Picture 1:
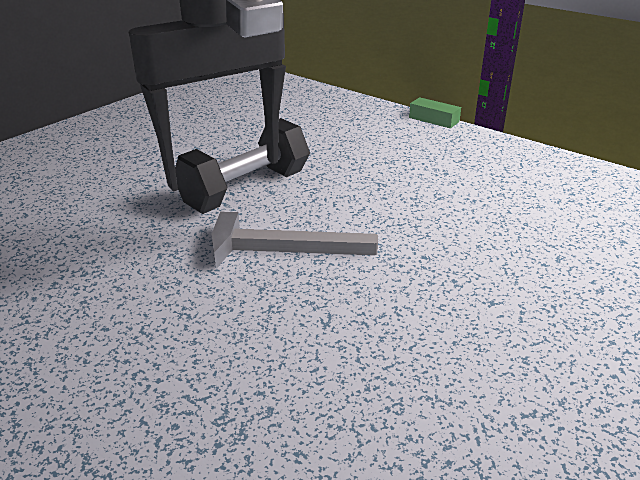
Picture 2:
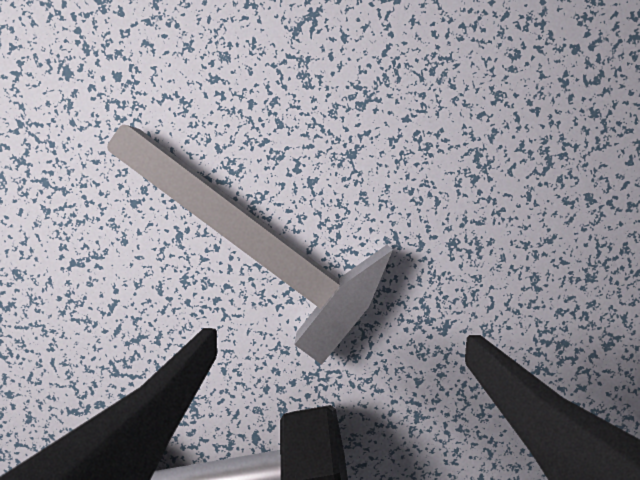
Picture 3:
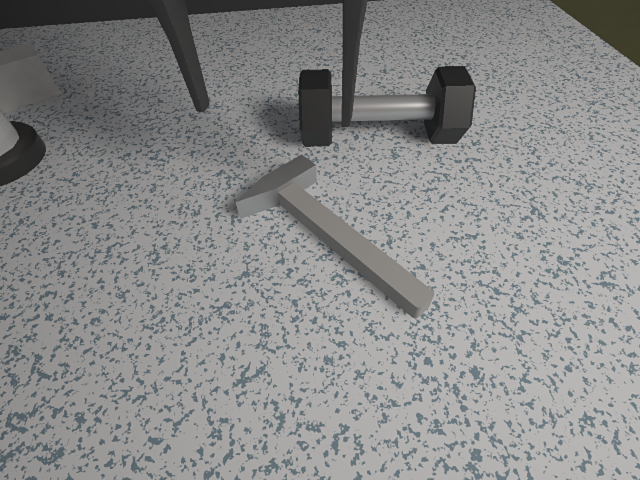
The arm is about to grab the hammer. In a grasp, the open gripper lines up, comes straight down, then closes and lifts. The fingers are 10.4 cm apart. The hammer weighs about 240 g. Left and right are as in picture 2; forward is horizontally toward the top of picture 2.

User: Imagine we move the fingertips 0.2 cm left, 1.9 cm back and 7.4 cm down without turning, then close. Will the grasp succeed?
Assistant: Yes.

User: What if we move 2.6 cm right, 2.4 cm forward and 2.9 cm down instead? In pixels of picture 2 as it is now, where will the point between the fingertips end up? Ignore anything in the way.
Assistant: (393, 274)

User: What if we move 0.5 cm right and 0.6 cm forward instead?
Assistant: (352, 332)
